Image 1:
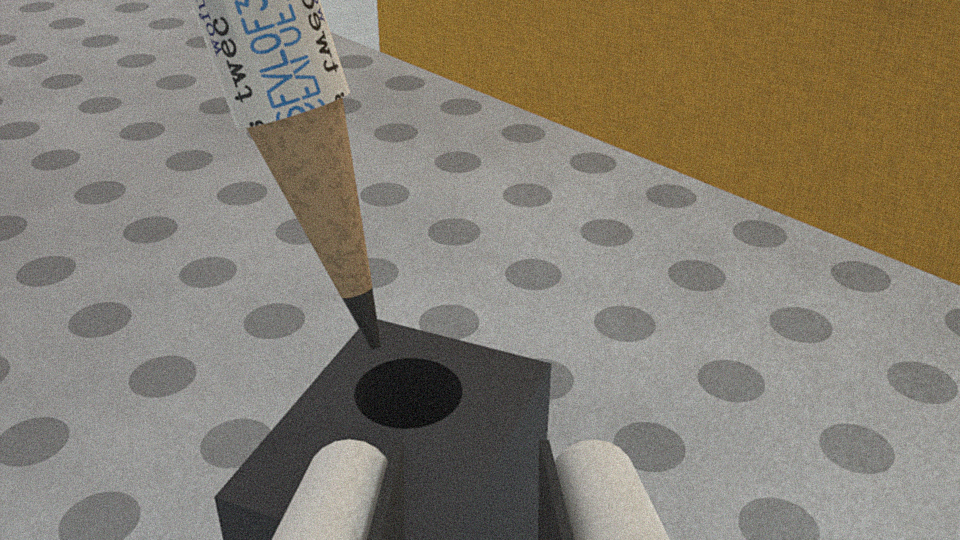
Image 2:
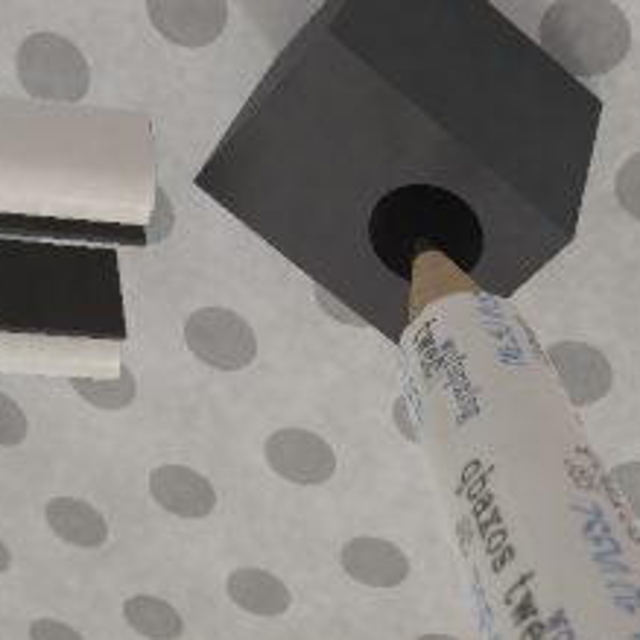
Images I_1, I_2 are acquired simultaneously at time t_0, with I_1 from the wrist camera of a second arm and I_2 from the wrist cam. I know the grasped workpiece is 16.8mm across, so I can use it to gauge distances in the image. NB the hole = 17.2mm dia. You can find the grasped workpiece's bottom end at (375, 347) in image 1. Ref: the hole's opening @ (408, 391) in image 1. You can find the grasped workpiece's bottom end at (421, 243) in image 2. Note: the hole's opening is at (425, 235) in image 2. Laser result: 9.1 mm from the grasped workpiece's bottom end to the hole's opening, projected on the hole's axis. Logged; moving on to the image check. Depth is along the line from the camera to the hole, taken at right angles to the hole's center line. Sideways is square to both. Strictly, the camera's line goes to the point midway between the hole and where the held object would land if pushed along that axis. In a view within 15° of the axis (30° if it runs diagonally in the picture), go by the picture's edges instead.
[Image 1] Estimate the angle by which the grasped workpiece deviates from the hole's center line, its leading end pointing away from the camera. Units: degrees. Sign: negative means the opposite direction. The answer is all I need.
-17

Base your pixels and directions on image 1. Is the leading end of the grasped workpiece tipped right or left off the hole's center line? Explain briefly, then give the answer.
Leading end at (375, 347)
30 mm back along its center line: (311, 161)
If it were straight, that would be at (363, 173)
The difference has a component of 54.0 px left
At about 7.17 px/mm, that's 54.0 / 7.17 = 7.5 mm
Its tail end leans asin(7.5 / 30) = 14° that way, so its leading end points right
Answer: right
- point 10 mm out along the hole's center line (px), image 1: (406, 341)
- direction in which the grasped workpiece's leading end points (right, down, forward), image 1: [0.28, 0.91, 0.29]
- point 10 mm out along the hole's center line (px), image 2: (411, 272)
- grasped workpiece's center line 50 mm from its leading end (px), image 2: (487, 405)
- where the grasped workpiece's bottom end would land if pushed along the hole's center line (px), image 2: (433, 209)
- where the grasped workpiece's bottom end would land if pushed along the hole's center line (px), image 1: (379, 392)

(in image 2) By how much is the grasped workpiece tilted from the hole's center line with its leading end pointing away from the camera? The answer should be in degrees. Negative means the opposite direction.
17

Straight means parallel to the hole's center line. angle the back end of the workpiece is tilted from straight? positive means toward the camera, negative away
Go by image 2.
+17°
